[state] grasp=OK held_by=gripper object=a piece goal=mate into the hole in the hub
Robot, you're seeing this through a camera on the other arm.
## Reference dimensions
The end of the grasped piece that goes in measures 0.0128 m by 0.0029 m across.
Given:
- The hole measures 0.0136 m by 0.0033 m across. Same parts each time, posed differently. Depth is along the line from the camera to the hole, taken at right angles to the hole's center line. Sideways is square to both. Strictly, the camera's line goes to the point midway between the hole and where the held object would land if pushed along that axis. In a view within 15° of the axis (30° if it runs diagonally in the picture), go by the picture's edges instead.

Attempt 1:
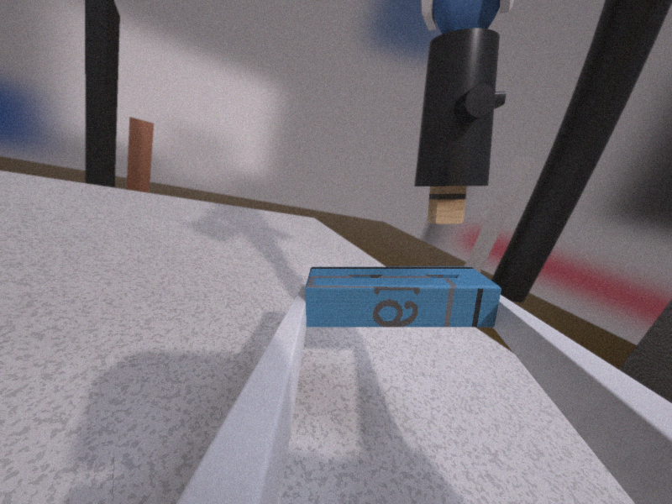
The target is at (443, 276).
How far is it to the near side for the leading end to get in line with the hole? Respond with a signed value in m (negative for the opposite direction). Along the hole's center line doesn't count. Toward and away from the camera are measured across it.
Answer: -0.0017
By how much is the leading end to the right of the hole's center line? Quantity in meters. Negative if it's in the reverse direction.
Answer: -0.0009
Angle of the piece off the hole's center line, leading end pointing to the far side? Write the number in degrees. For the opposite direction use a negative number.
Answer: -1.9

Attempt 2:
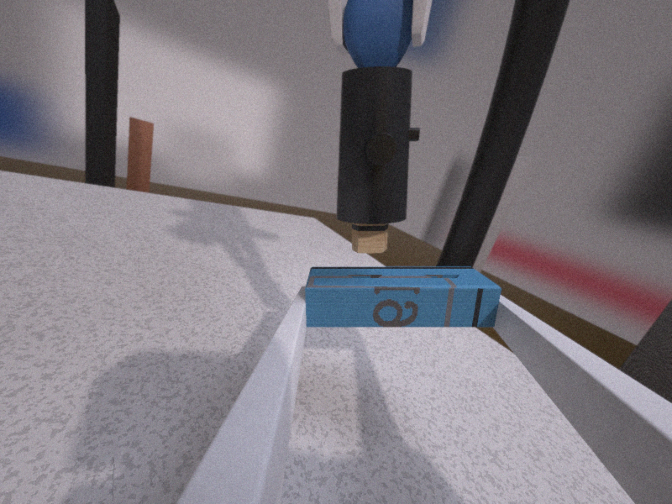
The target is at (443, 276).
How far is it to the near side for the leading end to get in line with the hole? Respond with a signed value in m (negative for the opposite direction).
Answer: -0.0088
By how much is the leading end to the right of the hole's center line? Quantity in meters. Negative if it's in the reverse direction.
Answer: -0.0269
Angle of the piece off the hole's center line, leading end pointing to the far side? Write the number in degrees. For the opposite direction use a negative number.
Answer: 5.1

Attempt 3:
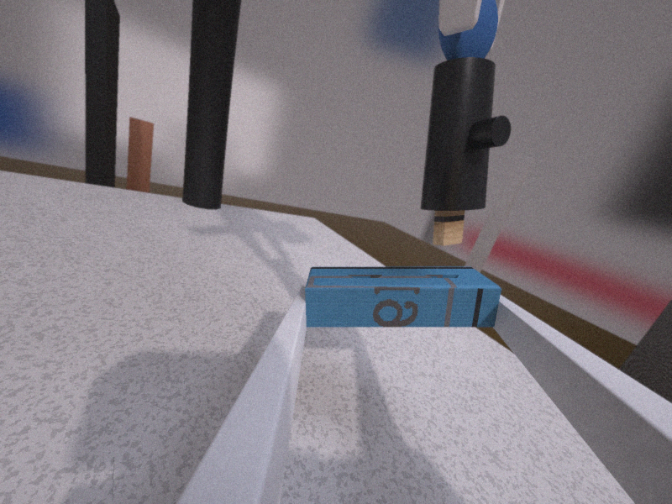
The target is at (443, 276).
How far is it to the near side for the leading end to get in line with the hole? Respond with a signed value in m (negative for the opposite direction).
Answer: -0.0015
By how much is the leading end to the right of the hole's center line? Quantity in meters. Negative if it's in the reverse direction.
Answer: 0.0008
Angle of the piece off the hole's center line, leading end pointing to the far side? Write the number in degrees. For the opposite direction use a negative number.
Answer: -1.2

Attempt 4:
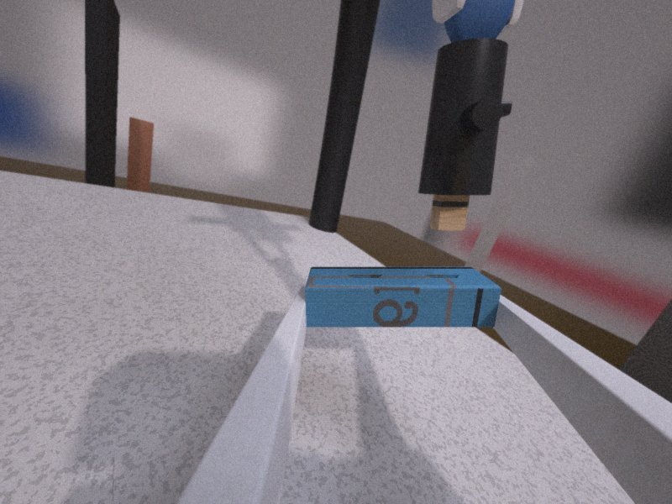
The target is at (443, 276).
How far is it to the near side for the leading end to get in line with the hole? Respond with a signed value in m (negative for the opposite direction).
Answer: -0.0001
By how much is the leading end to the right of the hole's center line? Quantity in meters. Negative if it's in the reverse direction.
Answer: 0.0000
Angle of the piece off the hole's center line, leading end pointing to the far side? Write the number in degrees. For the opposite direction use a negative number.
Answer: -0.2

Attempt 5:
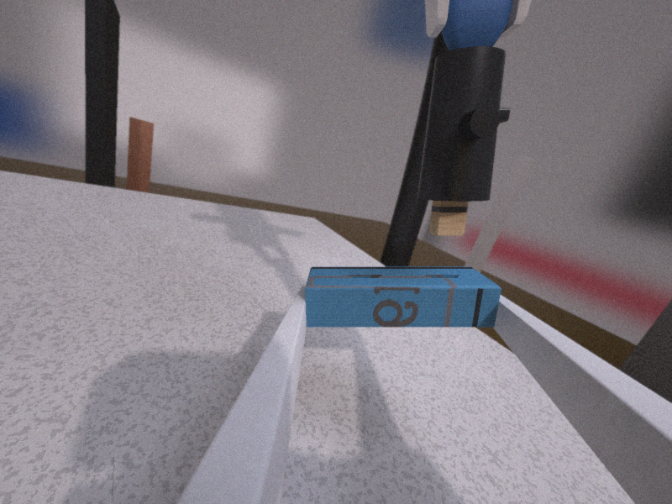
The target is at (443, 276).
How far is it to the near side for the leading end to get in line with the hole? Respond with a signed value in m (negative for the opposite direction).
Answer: 0.0000
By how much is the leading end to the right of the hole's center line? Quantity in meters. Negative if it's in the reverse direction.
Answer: 0.0000
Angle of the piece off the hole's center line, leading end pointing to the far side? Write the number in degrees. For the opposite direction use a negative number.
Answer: 0.0

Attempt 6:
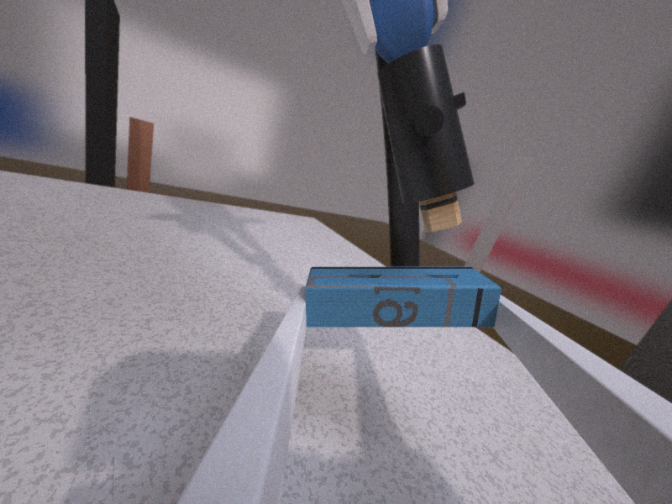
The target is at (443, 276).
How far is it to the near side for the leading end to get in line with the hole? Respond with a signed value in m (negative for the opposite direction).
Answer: 0.0000
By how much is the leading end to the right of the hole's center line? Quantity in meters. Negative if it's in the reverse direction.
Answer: -0.0016

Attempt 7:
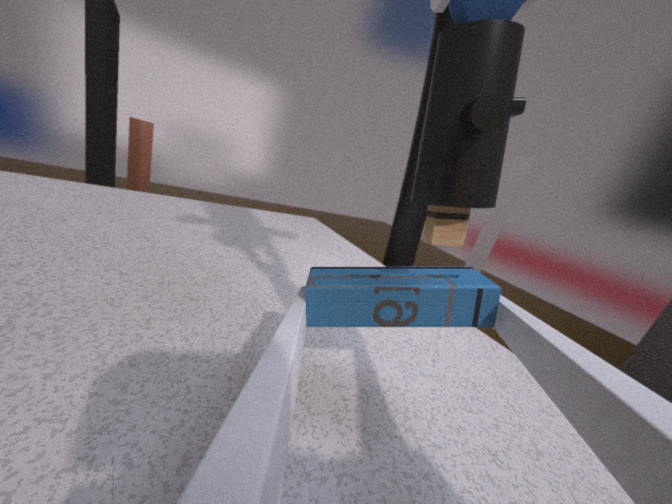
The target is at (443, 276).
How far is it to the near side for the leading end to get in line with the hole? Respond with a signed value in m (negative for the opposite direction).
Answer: -0.0148
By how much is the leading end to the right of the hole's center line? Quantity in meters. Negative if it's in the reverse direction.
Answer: -0.0008
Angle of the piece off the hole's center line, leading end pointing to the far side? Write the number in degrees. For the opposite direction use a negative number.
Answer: 0.0

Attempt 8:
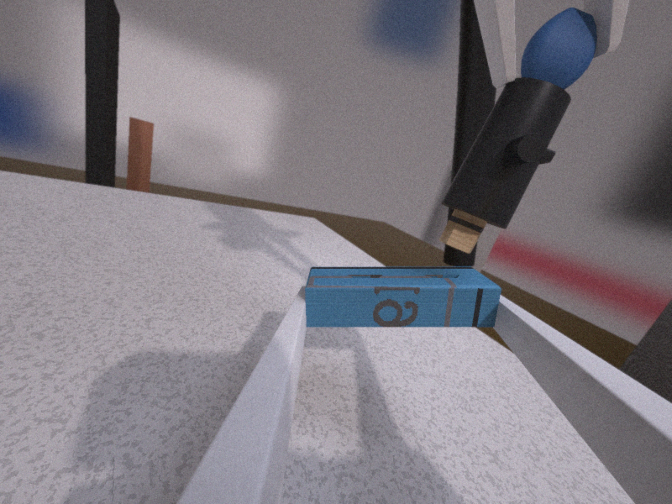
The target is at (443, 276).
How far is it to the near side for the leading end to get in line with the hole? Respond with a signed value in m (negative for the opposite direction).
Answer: 0.0016
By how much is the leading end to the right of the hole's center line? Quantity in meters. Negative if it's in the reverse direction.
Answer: 0.0030
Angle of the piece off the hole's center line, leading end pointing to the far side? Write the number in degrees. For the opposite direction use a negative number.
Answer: -11.3
